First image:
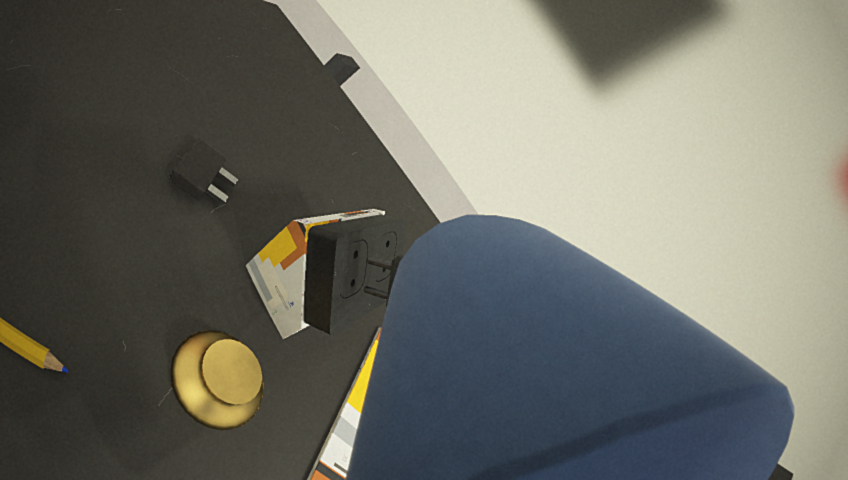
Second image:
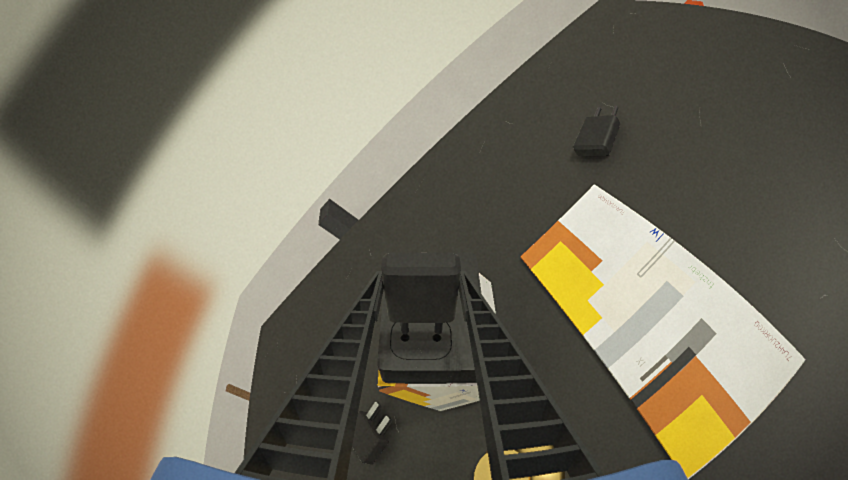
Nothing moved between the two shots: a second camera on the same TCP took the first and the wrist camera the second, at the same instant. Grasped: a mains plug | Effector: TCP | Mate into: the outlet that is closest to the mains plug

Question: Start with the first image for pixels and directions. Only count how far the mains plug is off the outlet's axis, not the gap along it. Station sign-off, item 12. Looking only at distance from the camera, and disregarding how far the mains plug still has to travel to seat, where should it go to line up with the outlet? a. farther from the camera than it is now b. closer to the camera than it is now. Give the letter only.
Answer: a
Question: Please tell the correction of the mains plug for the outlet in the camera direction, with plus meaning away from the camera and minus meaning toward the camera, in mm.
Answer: +1.0 mm
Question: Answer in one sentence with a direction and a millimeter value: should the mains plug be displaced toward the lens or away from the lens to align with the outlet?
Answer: It should be displaced 1.0 mm away from the lens.
